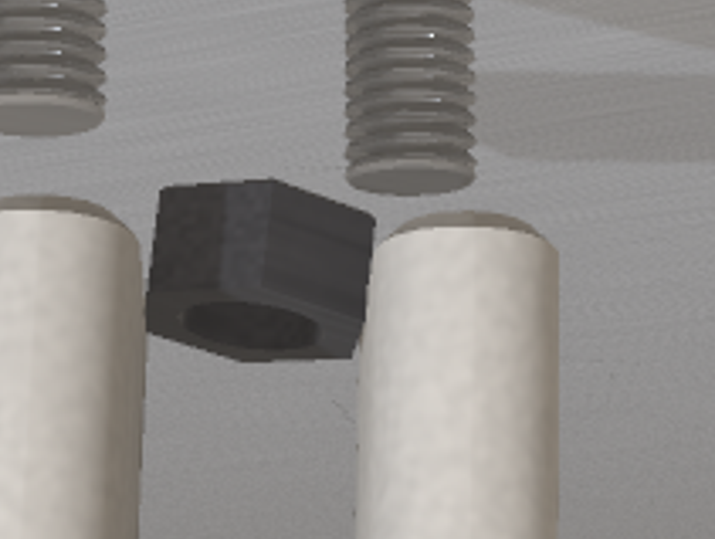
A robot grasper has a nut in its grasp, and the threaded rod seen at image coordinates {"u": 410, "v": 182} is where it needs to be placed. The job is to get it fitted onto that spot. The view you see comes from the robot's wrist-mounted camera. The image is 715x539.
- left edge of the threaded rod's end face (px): x=344, y=182
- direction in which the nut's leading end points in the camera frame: [0.10, -0.95, 0.30]
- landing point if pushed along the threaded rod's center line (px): x=264, y=197
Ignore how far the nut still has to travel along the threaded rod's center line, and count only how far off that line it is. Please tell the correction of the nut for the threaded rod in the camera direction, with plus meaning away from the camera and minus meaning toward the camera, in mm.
-2.9 mm
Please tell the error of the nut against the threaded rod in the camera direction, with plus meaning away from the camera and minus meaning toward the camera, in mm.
+2.9 mm
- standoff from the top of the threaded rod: 1.0 mm
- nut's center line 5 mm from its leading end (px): x=251, y=324
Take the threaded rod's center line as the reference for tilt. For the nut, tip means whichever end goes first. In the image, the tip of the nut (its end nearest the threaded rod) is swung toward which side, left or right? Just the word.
right
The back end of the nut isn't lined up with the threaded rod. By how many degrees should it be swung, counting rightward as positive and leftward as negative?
+6.1°
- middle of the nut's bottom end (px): x=264, y=219
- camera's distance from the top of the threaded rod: 11.9 cm
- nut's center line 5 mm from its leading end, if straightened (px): x=264, y=328
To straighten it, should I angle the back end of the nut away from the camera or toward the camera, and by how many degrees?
Away from the camera, 8.3 degrees
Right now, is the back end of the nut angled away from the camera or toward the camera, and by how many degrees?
Toward the camera, 8.3 degrees
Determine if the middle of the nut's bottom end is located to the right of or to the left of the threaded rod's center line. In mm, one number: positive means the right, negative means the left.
-6.5
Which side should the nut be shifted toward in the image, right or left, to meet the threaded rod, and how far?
Right, 6.5 mm
